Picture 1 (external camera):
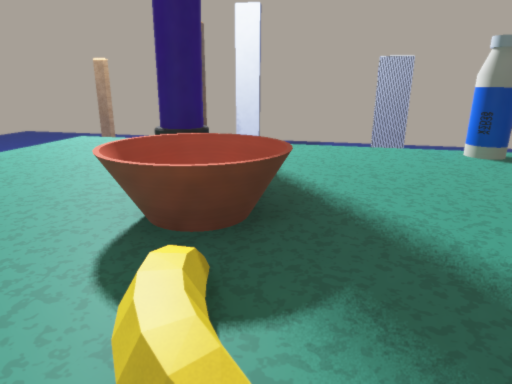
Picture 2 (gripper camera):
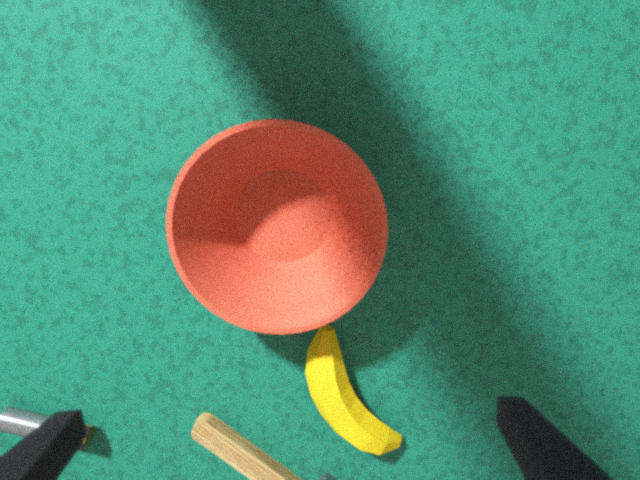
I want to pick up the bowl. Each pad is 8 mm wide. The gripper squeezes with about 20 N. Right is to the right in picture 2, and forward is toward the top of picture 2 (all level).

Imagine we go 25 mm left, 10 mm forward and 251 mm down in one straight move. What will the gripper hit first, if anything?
The bowl
